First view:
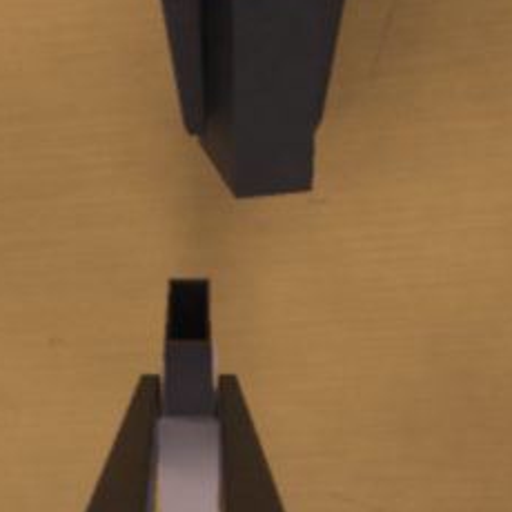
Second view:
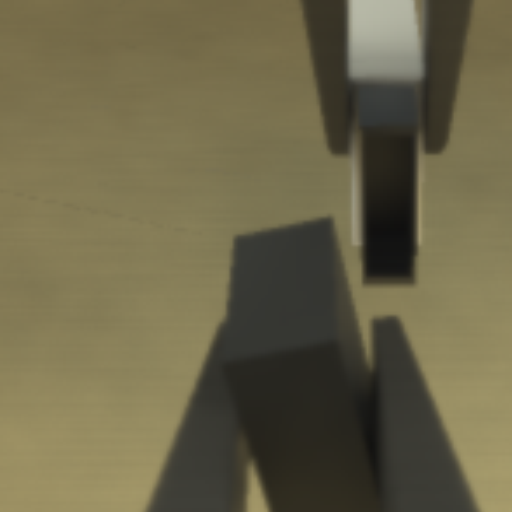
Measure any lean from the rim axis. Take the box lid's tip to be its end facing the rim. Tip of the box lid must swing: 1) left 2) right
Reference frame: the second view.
2

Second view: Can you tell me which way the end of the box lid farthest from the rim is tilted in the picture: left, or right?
Right

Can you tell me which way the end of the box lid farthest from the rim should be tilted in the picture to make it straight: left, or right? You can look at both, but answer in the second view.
Left

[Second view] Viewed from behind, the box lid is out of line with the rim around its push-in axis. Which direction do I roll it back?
Clockwise

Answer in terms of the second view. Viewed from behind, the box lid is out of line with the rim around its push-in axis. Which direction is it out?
Counterclockwise

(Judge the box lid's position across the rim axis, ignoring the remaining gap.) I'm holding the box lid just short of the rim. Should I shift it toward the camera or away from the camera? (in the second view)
I should shift it toward the camera.

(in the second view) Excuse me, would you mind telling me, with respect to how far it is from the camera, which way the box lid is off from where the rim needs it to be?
Too far from the camera

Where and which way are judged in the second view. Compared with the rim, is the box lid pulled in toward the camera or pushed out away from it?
Pushed out

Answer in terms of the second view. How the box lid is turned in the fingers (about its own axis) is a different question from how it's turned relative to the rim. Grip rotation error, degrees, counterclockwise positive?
+11°

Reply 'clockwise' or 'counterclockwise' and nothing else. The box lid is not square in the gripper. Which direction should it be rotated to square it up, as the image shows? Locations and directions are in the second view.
clockwise

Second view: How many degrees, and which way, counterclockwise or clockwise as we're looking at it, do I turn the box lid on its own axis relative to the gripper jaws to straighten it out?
11 degrees clockwise

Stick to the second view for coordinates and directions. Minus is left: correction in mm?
9.5 mm

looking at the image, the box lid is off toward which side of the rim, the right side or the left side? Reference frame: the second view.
the left side

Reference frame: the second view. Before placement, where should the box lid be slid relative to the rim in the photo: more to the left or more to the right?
It should be slid more to the right.
